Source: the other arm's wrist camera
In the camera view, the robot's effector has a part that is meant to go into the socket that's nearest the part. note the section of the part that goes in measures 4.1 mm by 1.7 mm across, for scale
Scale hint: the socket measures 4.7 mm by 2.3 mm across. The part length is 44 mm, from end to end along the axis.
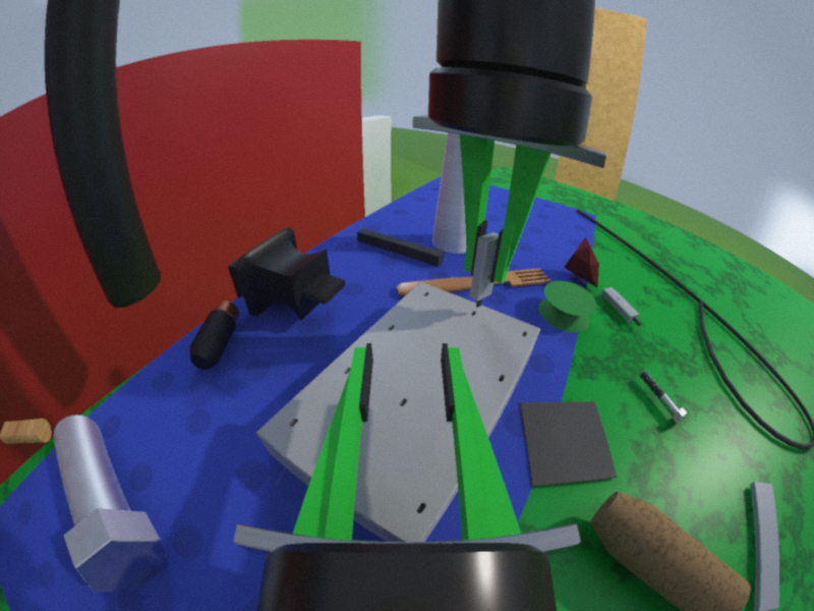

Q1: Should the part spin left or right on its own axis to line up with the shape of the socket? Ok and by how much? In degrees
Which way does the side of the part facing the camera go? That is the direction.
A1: Can't tell exactly from this view: somewhere between 7° right and 60° right. A closer look or another angle would help.

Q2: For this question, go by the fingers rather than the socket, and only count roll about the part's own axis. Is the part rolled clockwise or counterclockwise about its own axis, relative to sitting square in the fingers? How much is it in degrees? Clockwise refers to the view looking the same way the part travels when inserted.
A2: Unclear from this view: somewhere between 60° clockwise and 7° clockwise. A closer look or another angle would help.

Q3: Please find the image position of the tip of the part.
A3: (478, 305)

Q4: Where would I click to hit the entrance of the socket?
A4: (473, 313)

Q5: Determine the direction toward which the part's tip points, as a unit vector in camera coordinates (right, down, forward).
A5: [-0.02, 0.78, 0.63]

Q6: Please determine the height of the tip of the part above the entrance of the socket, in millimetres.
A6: 6 mm

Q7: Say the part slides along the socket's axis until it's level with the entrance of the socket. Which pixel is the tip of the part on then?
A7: (477, 313)

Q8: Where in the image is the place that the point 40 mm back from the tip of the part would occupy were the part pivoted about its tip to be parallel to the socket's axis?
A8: (489, 244)
